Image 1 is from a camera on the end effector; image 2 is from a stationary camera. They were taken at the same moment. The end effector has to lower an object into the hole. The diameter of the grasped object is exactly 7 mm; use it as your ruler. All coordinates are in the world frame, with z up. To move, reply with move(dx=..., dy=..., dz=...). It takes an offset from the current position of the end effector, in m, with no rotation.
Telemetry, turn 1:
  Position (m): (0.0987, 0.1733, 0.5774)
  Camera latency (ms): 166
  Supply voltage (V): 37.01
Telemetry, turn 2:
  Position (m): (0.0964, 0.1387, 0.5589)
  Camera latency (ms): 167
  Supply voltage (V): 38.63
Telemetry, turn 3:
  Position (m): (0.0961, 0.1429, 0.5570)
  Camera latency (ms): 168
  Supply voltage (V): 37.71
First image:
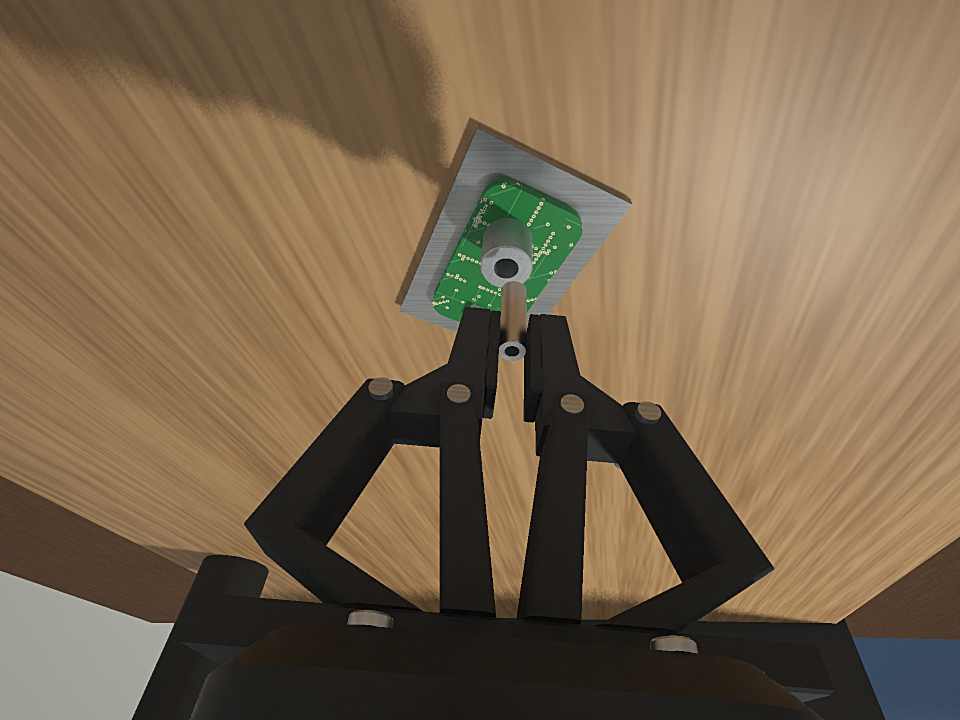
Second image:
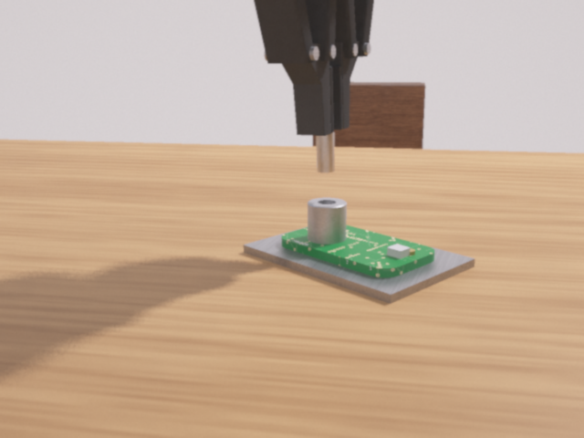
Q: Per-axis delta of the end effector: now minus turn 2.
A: (-0.0003, 0.0042, -0.0019)

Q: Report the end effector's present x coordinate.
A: 0.0961 m
